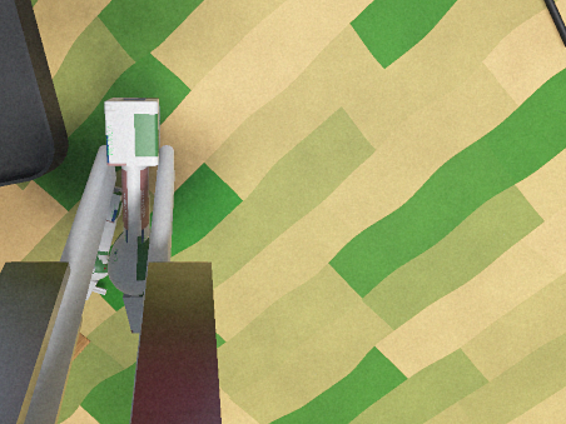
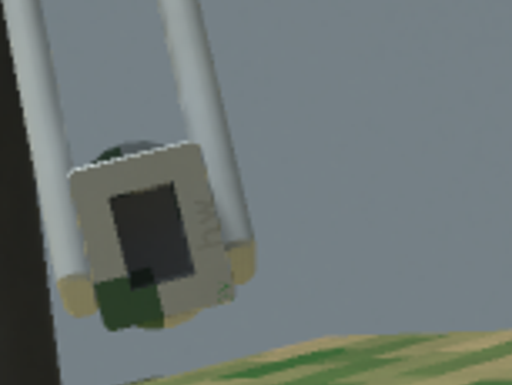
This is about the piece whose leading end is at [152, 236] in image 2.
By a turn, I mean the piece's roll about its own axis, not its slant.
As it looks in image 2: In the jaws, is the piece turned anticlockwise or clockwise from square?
anticlockwise
